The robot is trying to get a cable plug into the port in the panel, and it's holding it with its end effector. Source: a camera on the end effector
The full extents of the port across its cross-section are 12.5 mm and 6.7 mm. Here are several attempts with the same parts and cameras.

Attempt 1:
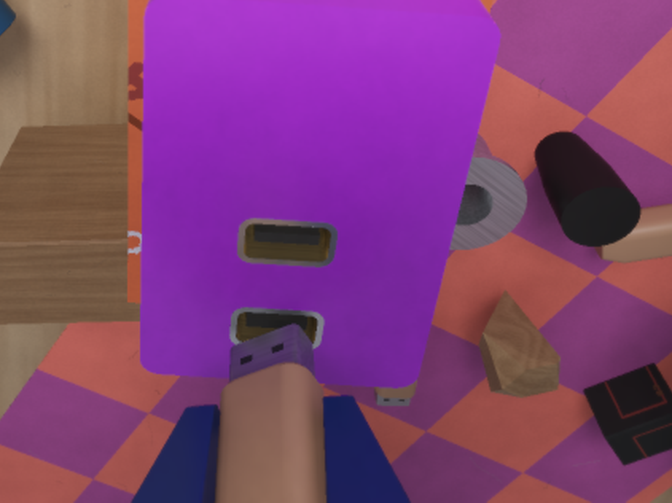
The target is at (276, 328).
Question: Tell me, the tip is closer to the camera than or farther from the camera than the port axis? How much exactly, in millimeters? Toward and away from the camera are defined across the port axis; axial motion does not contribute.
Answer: farther, 1.5 mm
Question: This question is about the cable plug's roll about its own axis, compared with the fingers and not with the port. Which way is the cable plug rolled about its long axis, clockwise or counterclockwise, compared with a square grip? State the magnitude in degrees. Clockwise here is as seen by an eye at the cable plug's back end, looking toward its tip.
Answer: counterclockwise, 18°
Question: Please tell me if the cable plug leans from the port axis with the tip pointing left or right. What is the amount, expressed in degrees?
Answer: 0°
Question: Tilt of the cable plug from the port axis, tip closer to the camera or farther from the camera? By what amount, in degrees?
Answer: 0°
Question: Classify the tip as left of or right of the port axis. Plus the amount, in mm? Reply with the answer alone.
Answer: left, 0.8 mm

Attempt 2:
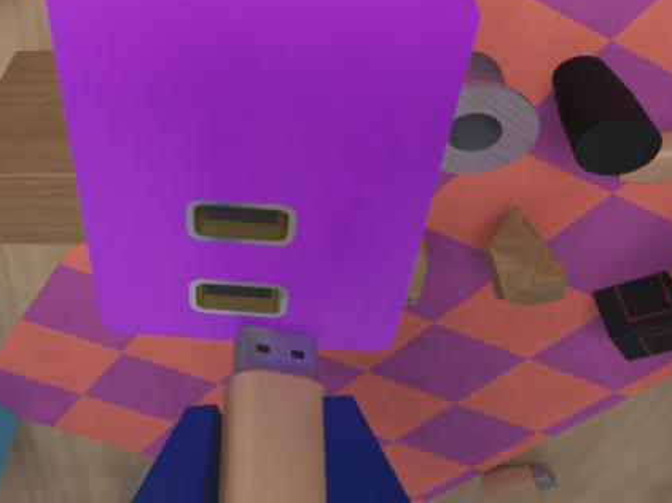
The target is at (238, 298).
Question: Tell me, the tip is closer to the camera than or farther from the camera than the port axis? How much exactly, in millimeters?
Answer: farther, 9.9 mm
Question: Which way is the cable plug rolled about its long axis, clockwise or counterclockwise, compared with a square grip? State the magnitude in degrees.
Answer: clockwise, 26°
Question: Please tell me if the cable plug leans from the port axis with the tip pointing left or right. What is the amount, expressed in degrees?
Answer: left, 2°
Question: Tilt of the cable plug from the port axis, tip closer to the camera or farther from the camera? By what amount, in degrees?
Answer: farther, 1°
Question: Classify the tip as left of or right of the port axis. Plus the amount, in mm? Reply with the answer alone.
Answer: right, 5.7 mm

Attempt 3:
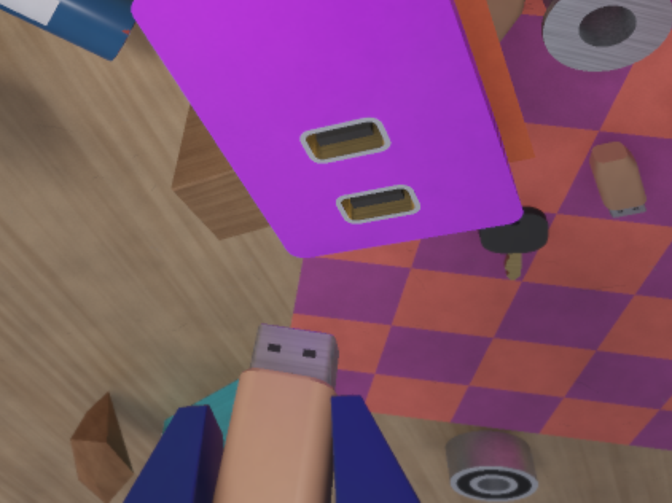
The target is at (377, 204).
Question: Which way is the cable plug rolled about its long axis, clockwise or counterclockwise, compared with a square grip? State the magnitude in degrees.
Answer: 0°
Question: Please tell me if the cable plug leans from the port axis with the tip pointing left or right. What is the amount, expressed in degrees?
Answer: right, 8°
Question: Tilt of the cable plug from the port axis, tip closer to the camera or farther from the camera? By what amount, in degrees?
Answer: closer, 2°
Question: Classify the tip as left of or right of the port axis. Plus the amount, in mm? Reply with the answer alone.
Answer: left, 13.7 mm

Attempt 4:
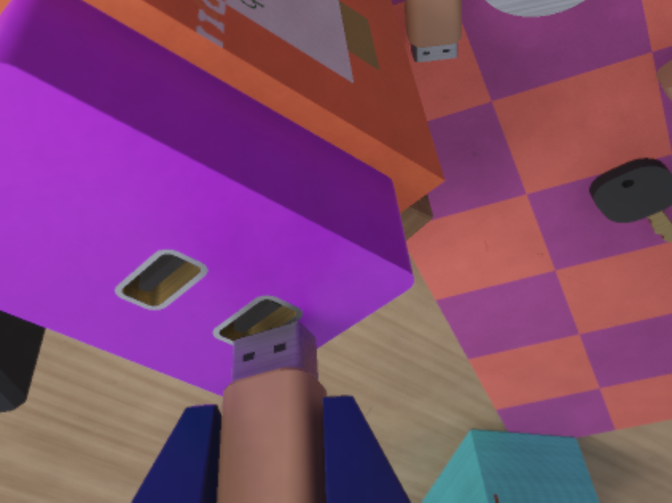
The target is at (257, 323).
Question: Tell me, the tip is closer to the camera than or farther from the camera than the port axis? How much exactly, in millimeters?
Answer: farther, 2.0 mm
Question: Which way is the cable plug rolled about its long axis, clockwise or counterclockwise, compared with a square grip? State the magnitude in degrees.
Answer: counterclockwise, 20°
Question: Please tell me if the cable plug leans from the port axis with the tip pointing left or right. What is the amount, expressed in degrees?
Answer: right, 1°
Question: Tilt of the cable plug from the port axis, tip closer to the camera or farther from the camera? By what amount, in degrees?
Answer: 0°
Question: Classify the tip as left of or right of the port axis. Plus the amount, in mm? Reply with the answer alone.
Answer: right, 2.6 mm

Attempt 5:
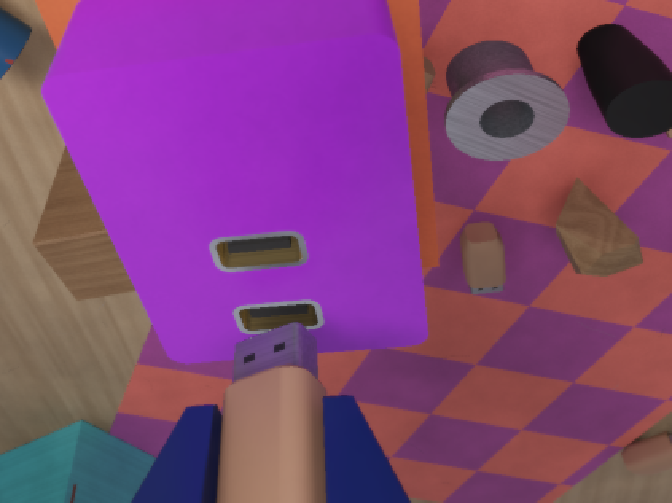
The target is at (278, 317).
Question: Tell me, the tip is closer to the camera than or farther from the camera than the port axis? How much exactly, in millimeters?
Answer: closer, 3.7 mm
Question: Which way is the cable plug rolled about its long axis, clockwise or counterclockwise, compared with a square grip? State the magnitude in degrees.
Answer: counterclockwise, 23°
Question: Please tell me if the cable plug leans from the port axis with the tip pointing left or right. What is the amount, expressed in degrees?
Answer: right, 1°
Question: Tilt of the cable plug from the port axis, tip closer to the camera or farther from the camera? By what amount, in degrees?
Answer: farther, 4°
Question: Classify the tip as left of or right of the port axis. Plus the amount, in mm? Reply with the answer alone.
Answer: left, 0.5 mm

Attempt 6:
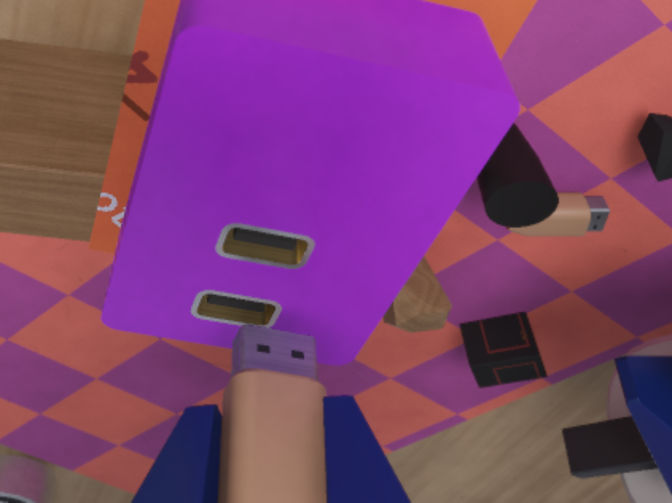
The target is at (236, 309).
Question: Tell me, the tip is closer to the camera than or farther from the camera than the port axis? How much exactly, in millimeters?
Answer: closer, 4.2 mm
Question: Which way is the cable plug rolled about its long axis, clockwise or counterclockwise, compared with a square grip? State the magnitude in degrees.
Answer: clockwise, 27°
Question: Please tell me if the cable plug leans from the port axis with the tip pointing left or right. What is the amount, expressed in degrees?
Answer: 0°
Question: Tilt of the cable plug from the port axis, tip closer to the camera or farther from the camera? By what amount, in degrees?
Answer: 0°
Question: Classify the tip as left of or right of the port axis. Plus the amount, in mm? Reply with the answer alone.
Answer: right, 6.1 mm
